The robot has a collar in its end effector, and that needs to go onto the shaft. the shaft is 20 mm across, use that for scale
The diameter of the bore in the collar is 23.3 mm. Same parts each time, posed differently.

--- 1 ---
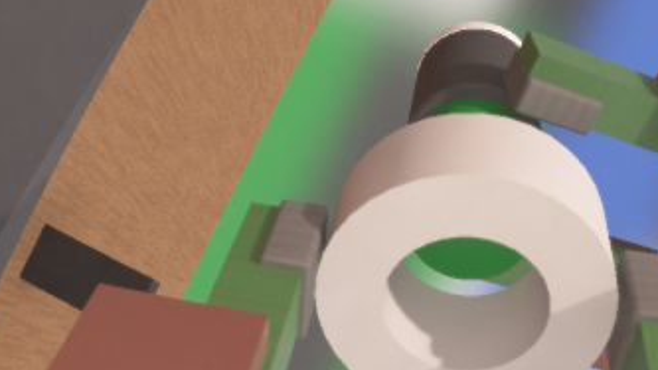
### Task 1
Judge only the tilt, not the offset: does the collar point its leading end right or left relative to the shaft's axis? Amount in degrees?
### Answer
0°
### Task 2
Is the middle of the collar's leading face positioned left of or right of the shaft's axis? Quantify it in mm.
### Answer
0 mm
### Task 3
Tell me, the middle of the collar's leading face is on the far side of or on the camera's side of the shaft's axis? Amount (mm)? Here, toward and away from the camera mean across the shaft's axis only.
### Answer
0 mm
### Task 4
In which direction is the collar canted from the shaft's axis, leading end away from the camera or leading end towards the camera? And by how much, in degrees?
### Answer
0°
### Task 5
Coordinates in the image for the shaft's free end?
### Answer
(470, 228)
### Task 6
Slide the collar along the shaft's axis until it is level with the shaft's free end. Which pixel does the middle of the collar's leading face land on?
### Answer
(470, 229)
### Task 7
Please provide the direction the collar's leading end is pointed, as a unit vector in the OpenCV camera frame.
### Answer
[0.07, -0.46, 0.89]
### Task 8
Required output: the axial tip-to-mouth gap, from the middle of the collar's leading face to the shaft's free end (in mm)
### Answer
2

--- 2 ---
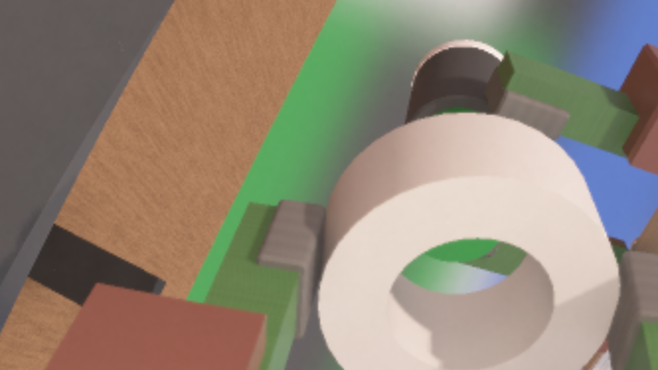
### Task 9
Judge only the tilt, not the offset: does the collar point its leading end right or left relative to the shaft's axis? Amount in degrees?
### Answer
7° left
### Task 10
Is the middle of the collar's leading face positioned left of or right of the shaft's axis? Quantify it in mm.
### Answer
1 mm right
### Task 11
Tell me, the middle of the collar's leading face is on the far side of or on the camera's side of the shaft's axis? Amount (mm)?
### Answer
13 mm to the camera's side
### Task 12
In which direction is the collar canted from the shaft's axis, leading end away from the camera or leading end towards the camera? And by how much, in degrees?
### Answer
1° towards
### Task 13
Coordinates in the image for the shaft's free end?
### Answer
(454, 218)
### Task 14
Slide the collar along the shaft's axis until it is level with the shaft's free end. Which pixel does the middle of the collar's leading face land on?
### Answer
(464, 156)
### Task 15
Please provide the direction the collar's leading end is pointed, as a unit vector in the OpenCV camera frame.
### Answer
[-0.05, -0.47, 0.88]
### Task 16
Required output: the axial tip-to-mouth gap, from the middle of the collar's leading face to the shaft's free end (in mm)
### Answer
26
